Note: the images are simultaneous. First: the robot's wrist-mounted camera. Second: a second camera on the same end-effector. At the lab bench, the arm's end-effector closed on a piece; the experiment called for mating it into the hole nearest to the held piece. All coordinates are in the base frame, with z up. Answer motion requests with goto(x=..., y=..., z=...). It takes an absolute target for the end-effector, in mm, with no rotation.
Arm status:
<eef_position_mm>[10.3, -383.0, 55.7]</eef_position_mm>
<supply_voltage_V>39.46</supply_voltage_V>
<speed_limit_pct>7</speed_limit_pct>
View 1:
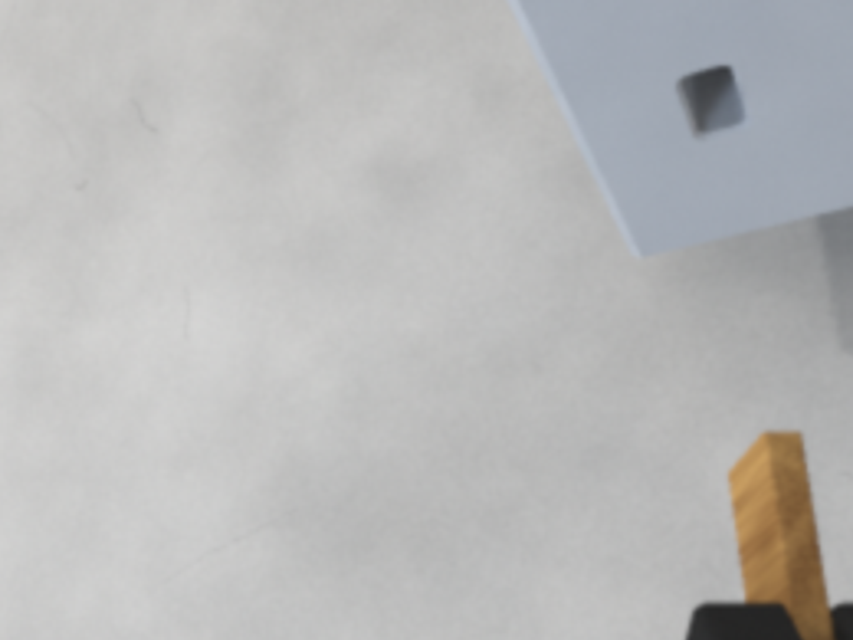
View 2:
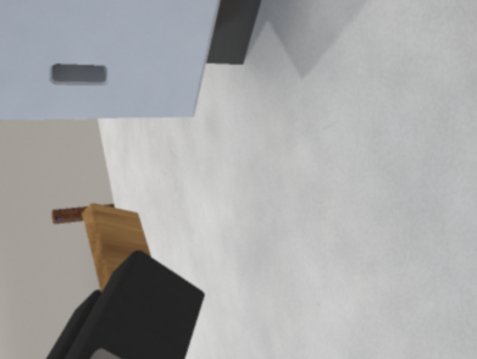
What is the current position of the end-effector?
[10.3, -383.0, 55.7]

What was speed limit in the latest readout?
7%

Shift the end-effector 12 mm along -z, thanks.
goto(x=10.3, y=-383.0, z=43.7)
